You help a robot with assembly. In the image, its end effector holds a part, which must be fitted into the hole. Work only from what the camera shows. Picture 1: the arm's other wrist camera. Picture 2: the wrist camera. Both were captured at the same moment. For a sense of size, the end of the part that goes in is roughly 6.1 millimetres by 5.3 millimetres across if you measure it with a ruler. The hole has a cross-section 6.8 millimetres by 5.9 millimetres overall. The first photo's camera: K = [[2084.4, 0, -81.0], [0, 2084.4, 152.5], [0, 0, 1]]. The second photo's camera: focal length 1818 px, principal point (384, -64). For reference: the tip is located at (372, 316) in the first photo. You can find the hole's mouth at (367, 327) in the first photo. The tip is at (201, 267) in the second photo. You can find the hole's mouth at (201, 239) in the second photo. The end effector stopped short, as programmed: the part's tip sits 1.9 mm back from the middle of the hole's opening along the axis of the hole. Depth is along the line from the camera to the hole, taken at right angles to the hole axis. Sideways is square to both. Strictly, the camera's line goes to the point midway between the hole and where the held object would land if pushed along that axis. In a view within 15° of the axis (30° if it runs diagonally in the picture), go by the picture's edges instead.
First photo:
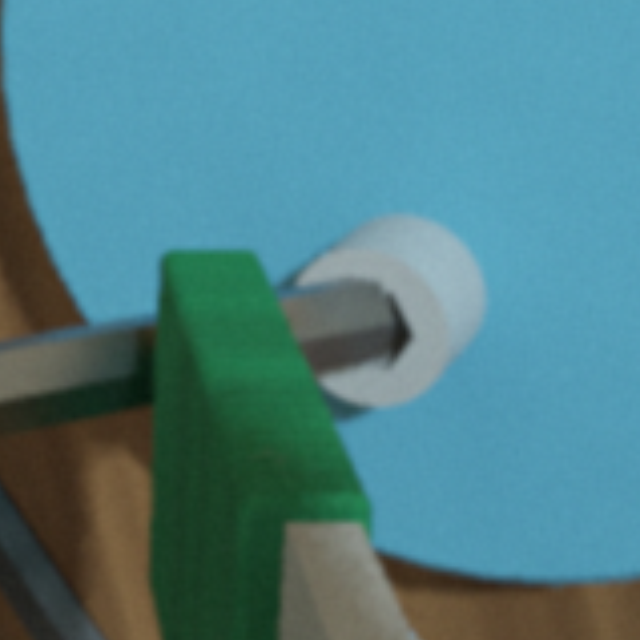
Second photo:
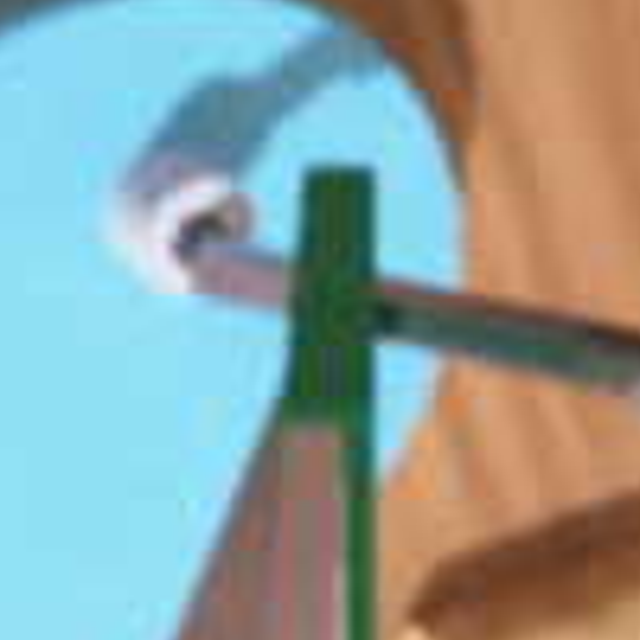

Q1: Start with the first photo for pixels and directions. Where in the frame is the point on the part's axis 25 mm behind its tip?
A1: (46, 379)
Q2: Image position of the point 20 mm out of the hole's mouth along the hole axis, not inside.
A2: (255, 433)
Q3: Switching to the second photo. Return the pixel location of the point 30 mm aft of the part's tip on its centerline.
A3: (515, 338)
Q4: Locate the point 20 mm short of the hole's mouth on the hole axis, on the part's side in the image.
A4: (307, 340)
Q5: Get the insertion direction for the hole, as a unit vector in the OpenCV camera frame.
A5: [-0.52, -0.28, 0.81]
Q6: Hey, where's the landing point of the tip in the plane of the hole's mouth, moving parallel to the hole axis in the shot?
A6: (192, 258)
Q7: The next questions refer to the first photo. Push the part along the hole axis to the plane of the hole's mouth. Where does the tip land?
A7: (381, 307)
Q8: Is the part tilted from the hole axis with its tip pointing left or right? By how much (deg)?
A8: right, 35 degrees
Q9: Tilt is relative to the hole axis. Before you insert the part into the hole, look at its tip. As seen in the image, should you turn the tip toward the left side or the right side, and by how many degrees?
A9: The left side, 35 degrees
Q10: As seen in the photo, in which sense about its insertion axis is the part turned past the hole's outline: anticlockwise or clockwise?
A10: anticlockwise
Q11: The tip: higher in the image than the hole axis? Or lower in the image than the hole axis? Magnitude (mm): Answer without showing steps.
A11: higher, 1.7 mm
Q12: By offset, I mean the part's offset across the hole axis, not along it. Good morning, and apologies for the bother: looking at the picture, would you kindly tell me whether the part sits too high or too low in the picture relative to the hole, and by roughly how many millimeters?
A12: Too high, by 1.7 mm
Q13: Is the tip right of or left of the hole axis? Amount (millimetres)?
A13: right, 0.9 mm
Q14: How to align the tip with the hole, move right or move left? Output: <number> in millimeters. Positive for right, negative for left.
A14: -0.9
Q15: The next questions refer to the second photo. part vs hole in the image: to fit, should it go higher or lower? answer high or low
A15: high
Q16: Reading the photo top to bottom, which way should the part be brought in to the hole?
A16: Toward the top
